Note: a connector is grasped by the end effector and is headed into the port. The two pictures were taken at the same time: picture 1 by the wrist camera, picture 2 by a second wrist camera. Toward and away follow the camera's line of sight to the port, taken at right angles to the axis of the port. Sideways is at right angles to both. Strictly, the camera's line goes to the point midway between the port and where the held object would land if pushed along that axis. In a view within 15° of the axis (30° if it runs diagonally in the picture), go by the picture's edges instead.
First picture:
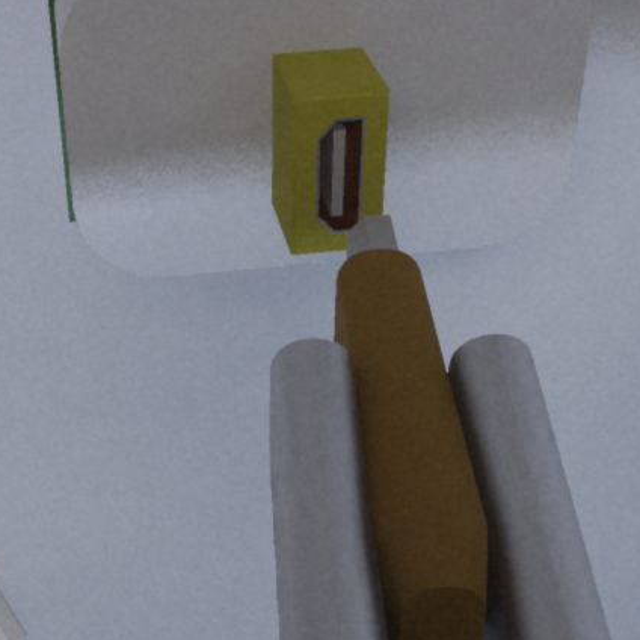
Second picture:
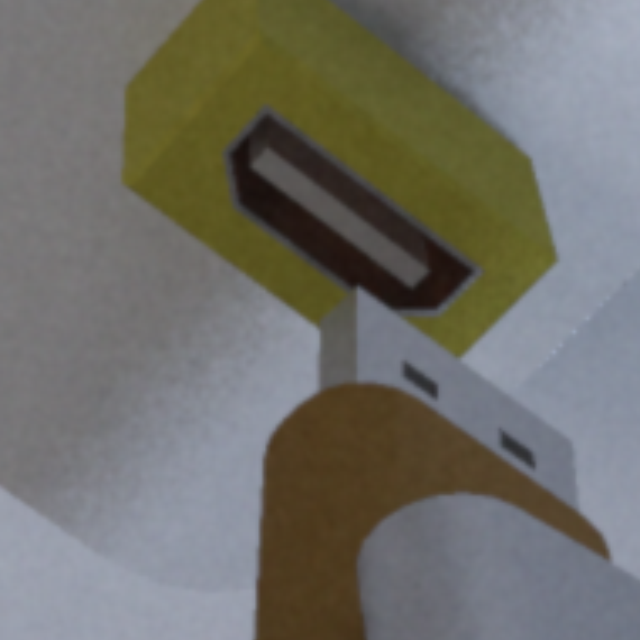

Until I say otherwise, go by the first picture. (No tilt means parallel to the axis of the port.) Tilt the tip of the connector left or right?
Left
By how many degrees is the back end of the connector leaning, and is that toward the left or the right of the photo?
8°, toward the left.
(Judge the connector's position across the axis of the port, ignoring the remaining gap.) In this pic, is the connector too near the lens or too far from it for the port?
Too far
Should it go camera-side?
Yes.
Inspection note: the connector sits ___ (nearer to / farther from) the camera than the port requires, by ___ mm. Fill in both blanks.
Farther from, 4.7 mm
